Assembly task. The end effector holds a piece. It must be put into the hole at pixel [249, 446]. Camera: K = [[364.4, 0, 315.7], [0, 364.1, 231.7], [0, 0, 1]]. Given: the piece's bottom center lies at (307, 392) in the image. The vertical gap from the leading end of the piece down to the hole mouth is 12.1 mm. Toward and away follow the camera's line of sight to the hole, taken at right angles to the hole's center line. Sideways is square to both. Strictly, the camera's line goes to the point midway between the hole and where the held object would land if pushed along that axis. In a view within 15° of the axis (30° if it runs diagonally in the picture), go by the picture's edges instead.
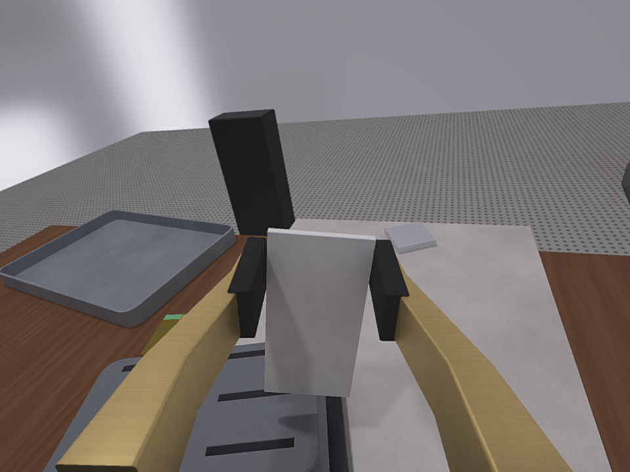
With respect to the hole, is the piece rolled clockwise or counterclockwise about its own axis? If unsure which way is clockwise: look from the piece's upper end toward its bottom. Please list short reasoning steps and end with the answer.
Across its bottom, its midline runs from (264, 389) to (349, 394)
Matched to the hole, that would run from (264, 390) to (349, 393)
So it's rolled about 2° clockwise
Answer: Clockwise
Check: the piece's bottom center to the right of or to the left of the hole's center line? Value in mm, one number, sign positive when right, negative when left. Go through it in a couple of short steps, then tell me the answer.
Bottom at (307, 392), hole at (249, 446)
Gap along the axis ≈ 12.1 mm
Pushed straight in, it lands at (311, 409)
Its miss has a component of 70.0 px right
Scale that way ≈ 2.48 px/mm
Offset = 70.0 / 2.48 = 28.2 mm
Answer: +28.2
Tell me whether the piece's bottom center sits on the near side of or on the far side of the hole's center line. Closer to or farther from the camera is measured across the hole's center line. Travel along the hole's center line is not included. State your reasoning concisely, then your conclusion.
Bottom at (307, 392), hole at (249, 446)
Gap along the axis ≈ 12.1 mm
Pushed straight in, it lands at (311, 409)
Its miss has a component of 9.2 px to the far side
Scale that way ≈ 2.19 px/mm
Offset = 9.2 / 2.19 = 4.2 mm
Answer: Far side
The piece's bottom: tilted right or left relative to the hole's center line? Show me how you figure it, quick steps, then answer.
Bottom at (307, 392)
50 mm back along its center line: (316, 293)
If it were straight, that would be at (285, 299)
The difference has a component of 31.1 px right
At about 2.83 px/mm, that's 31.1 / 2.83 = 11.0 mm
Its upper end leans asin(11.0 / 50) = 13° that way, so its bottom points left
Answer: Left
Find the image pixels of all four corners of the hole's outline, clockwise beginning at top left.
(207, 446), (294, 437), (293, 446), (204, 456)
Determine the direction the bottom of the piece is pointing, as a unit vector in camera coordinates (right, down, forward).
[-0.08, 0.89, 0.44]
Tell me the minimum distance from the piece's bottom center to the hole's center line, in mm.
28.5 mm
